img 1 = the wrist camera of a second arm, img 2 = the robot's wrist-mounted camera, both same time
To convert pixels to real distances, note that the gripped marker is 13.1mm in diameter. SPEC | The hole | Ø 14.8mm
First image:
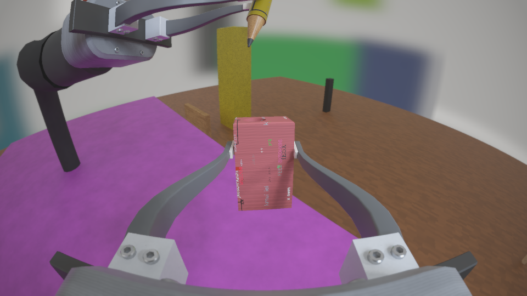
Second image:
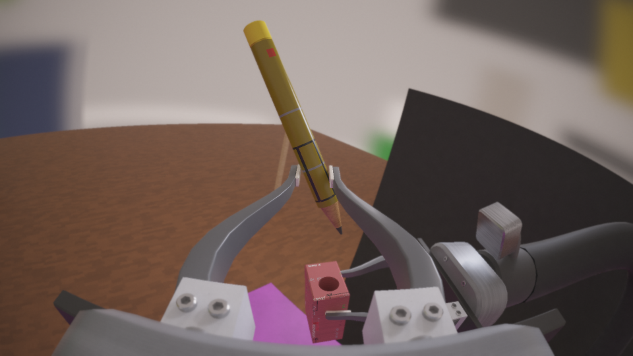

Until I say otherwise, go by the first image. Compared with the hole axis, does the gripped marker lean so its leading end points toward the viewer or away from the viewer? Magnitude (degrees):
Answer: 22° toward
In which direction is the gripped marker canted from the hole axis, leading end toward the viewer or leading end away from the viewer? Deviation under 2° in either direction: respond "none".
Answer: Toward
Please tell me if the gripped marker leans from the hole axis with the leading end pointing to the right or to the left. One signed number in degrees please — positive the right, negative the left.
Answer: -13
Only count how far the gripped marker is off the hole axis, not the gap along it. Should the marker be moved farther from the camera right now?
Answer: Yes
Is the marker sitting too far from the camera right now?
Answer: No
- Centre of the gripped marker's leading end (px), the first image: (248, 46)
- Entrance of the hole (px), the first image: (254, 119)
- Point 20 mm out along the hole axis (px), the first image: (254, 88)
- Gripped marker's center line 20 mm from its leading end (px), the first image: (255, 22)
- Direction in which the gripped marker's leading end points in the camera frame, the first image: [-0.20, 0.97, -0.11]
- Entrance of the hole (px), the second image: (328, 283)
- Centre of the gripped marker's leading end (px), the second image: (341, 234)
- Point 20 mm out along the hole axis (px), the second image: (330, 263)
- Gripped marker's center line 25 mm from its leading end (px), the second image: (326, 197)
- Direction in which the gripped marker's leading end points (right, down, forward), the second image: [0.38, 0.90, 0.21]
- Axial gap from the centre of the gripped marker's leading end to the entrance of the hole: 46 mm
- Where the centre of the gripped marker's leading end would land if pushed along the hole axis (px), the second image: (336, 286)
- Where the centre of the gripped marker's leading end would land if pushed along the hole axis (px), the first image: (249, 121)
